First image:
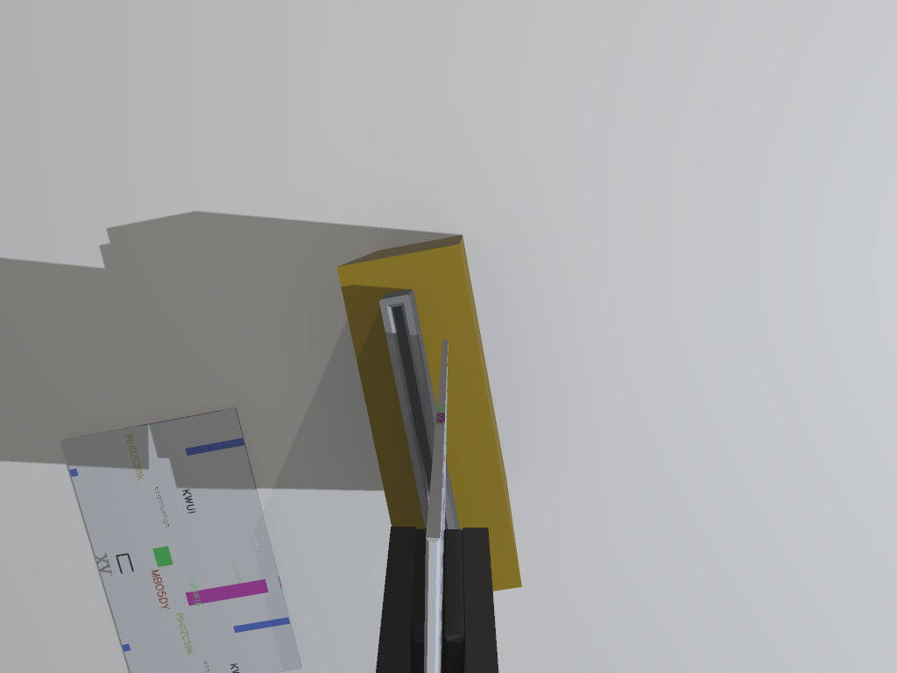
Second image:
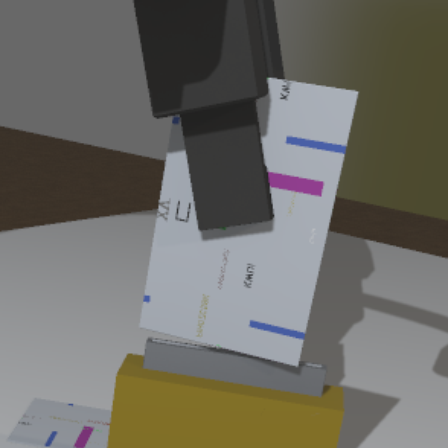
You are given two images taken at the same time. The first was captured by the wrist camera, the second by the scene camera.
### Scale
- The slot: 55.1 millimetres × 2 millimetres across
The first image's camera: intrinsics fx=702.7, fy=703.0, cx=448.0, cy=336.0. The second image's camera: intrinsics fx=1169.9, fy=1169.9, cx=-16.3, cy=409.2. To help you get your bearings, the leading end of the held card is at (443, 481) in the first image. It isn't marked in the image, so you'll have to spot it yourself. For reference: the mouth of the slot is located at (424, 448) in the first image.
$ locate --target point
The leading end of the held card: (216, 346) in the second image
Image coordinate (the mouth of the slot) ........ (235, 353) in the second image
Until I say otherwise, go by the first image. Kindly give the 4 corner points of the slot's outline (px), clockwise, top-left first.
(390, 309), (401, 307), (455, 578), (445, 579)

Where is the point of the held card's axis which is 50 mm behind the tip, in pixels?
(437, 626)

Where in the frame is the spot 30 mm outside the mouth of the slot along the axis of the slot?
(411, 515)

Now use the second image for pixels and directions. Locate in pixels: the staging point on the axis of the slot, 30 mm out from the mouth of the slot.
(250, 264)

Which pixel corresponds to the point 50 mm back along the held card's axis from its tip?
(245, 196)

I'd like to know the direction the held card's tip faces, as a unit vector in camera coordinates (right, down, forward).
[-0.10, 0.92, 0.39]

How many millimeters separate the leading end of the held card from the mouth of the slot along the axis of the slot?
2 mm

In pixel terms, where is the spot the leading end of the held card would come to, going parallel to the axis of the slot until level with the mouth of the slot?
(215, 352)

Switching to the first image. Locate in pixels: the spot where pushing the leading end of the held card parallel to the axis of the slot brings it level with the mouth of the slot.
(443, 477)

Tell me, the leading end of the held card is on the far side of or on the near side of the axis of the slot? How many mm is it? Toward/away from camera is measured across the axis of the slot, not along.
far side, 5 mm

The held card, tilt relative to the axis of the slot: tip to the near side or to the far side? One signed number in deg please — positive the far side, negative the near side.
2.0

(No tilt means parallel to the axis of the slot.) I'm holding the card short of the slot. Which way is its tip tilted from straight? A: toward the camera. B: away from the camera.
B

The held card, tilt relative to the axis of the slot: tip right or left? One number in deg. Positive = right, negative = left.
-1.1

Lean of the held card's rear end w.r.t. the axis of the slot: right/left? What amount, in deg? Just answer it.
right, 1.1°

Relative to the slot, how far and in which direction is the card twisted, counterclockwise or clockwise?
It's twisted 11.4° clockwise.

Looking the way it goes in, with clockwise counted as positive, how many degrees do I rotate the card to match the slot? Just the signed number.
-11.4
